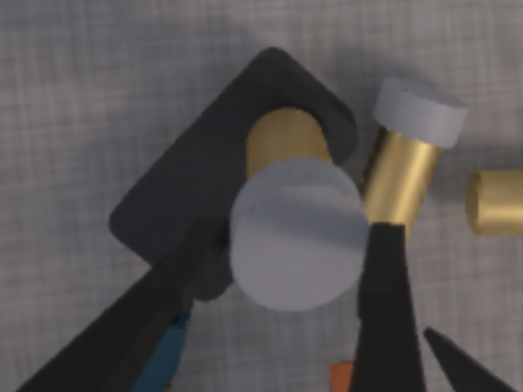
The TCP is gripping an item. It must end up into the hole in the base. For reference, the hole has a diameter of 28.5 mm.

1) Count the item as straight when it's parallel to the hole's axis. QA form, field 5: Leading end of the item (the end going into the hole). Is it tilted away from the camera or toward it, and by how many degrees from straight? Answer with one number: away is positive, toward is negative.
-6°
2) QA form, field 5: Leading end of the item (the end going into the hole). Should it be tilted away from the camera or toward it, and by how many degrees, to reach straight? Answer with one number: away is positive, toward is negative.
6°
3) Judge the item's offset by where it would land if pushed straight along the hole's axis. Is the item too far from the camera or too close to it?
Too close to the camera, by 4.2 mm.
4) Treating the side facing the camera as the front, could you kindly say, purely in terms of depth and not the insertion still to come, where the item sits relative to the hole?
In front of it
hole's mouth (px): (289, 142)
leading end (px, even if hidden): (285, 141)
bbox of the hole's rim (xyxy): [252, 107, 325, 177]
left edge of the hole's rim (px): (253, 137)
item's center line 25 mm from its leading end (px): (290, 171)
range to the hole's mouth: 25.9 cm
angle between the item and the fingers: 17°
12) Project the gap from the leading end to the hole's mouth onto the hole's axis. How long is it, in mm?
Can't tell exactly from this far: about 6 to 33 mm. A closer look would help.
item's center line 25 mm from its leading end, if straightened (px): (281, 163)
